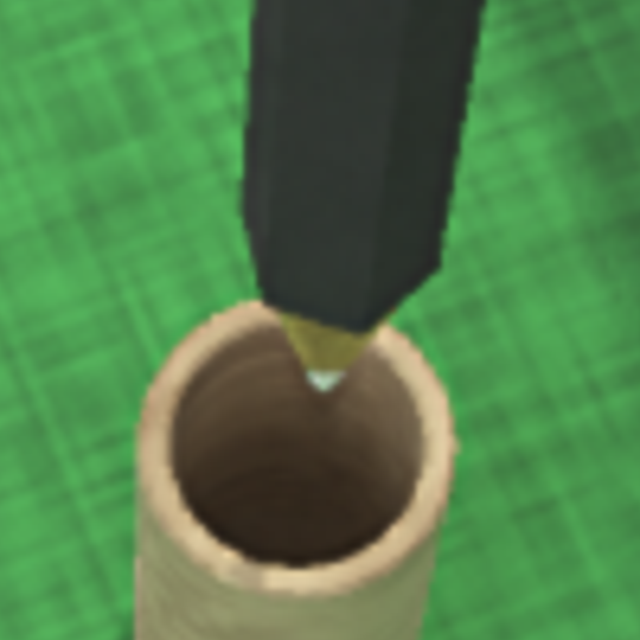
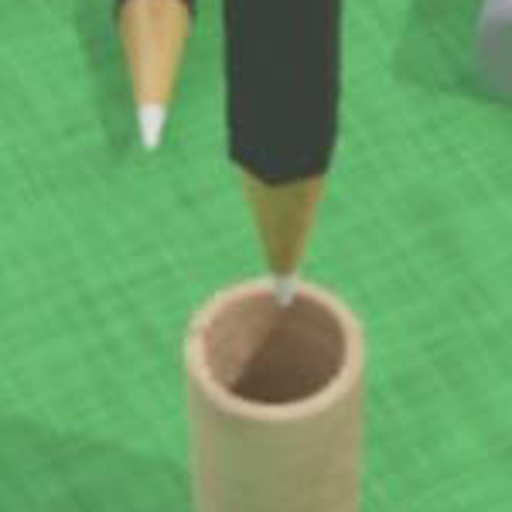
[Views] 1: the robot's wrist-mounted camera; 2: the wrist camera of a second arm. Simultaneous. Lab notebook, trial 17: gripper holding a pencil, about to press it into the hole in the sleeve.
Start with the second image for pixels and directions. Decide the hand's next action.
It's lined up and straight, so push it straight in.
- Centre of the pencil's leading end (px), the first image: (323, 380)
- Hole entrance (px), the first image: (297, 443)
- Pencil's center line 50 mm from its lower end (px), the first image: (362, 39)
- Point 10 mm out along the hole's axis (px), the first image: (303, 389)
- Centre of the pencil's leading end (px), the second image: (284, 300)
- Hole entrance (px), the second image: (274, 345)
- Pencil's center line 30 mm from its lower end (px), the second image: (283, 90)
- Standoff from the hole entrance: 8.6 mm
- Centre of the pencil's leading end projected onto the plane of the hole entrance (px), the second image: (284, 353)
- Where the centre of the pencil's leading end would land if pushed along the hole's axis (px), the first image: (317, 427)
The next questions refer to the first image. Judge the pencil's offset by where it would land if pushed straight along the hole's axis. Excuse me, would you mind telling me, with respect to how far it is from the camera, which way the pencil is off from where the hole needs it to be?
Too far from the camera
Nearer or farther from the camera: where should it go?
nearer
